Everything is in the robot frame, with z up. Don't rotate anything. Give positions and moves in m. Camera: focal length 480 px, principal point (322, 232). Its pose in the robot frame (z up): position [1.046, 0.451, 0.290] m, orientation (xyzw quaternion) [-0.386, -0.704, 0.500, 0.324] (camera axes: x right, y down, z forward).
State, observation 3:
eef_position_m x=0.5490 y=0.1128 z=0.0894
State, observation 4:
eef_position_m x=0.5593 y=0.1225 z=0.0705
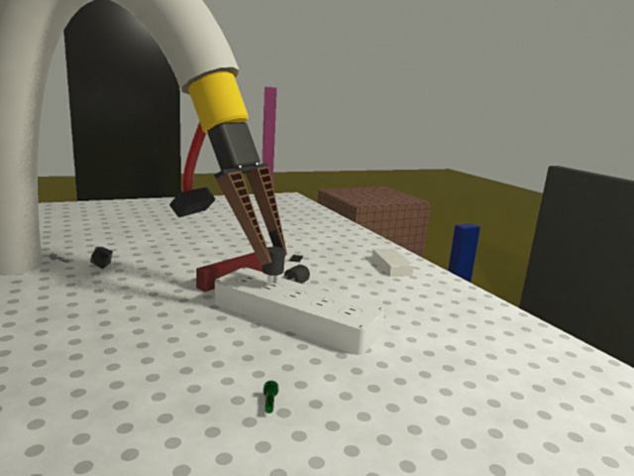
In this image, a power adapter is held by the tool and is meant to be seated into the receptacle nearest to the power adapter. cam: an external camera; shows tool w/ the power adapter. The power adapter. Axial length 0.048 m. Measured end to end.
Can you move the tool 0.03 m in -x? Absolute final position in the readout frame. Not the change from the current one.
x=0.5293 y=0.1225 z=0.0705
